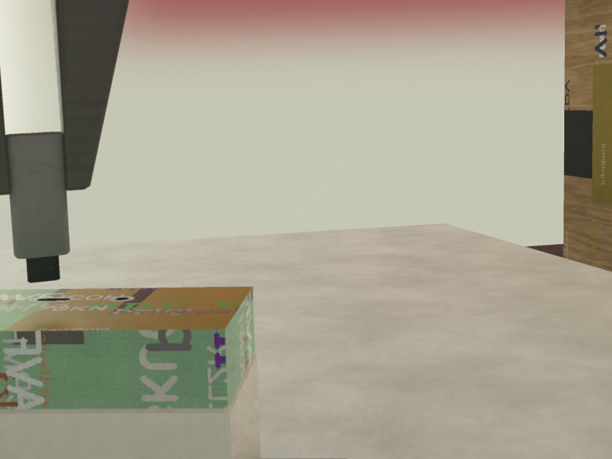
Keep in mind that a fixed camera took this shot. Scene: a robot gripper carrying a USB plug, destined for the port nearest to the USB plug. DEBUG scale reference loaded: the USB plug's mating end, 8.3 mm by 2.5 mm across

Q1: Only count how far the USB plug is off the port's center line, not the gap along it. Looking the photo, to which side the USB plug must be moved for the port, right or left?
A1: Right

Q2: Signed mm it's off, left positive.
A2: 2.1 mm

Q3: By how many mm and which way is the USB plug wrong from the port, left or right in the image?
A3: 2.1 mm left

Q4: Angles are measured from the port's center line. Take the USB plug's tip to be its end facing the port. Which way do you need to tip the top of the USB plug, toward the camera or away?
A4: away

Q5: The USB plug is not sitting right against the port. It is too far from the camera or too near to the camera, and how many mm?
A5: Too near to the camera, by 3.5 mm.

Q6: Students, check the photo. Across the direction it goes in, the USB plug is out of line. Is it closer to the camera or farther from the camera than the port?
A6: Closer
